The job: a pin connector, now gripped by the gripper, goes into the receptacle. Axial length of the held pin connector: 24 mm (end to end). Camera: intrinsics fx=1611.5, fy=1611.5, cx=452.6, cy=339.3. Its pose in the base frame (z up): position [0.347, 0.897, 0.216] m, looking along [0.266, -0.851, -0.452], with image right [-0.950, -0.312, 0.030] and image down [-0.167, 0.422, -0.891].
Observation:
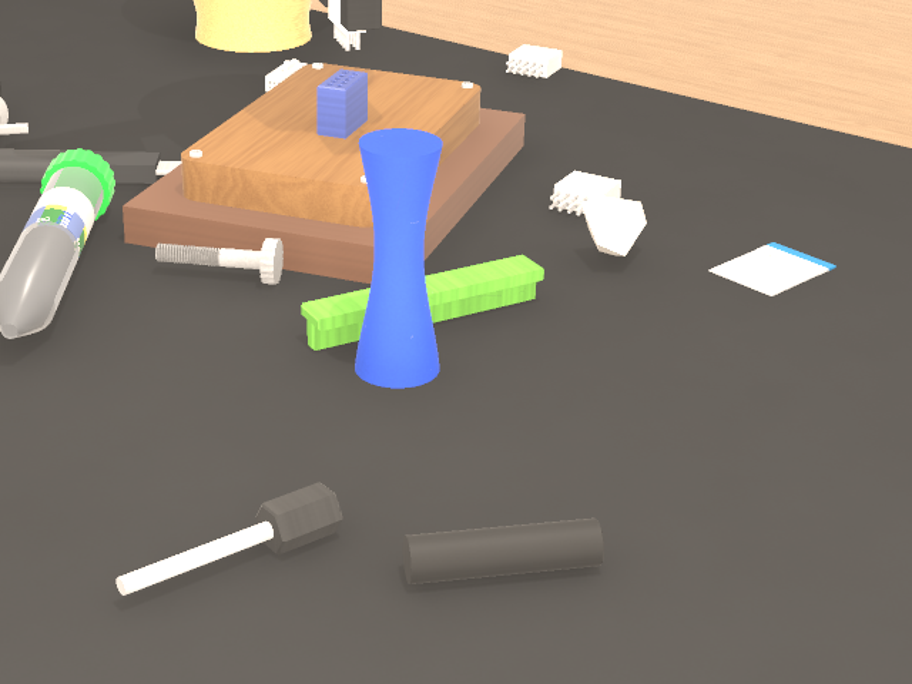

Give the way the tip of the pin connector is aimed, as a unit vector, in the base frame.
[0.02, 0.01, -1.00]
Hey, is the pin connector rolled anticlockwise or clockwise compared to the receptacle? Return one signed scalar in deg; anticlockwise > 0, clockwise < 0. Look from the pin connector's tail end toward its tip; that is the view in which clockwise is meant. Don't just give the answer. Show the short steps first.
Across its tip, its midline runs from (339, 44) to (353, 43)
Matched to the receptacle, that would run from (340, 42) to (353, 44)
So it's rolled about 38° anticlockwise
=> 38
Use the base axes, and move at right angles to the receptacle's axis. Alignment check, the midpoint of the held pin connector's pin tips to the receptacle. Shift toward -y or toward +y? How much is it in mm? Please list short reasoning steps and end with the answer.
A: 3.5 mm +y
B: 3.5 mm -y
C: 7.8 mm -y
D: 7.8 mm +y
Move to the right ≈ -1.3 mm, along [-0.93, -0.37, 0.00]
Move away from the viewer ≈ 4.3 mm, along [0.37, -0.93, 0.00]
y: -1.3 × -0.37 + 4.3 × -0.93 = -3.5 mm
=> B
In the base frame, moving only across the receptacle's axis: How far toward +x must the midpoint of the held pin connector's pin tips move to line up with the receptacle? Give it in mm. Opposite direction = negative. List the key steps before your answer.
Move to the right ≈ -1.3 mm, along [-0.93, -0.37, 0.00]
Move away from the viewer ≈ 4.3 mm, along [0.37, -0.93, 0.00]
x: -1.3 × -0.93 + 4.3 × 0.37 = 2.8 mm
=> 2.8
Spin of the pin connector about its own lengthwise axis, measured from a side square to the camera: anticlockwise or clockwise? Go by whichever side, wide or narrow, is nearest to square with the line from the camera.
Anticlockwise
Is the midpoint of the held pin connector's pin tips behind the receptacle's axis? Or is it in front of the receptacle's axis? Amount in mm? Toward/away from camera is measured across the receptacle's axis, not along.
In front, 4.3 mm
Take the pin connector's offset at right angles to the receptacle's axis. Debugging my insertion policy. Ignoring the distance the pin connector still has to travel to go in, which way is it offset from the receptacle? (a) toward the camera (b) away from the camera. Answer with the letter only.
a
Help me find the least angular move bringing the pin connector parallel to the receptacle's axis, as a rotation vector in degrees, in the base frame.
[0, 1, 0]
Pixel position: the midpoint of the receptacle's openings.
(342, 79)
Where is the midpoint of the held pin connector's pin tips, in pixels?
(346, 43)
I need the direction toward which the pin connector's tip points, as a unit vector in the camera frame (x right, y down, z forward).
[-0.05, 0.89, 0.45]
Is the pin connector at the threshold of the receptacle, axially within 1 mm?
No
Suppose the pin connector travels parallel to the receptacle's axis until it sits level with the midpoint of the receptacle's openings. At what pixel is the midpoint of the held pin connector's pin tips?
(346, 82)
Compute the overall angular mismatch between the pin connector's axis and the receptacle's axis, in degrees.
1°
